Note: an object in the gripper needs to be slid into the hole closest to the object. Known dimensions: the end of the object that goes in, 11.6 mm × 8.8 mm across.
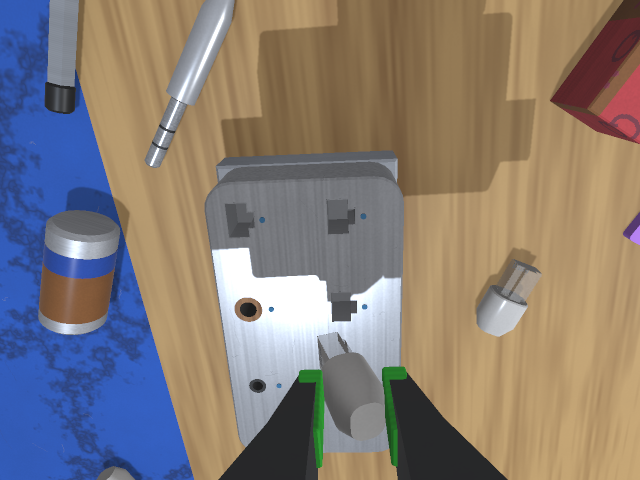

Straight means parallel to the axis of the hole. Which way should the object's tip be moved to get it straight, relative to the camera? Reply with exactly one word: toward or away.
toward
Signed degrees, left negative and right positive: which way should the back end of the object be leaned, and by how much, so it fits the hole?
-18.1°
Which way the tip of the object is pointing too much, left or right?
It points too much to the left.
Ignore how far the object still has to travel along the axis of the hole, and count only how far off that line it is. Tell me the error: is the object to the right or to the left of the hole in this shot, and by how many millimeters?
To the left, 4 millimeters
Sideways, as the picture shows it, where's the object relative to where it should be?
Too far left
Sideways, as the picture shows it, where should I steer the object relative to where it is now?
Further right
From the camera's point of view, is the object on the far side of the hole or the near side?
The far side
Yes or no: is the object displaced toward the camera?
No
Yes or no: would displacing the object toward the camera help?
Yes
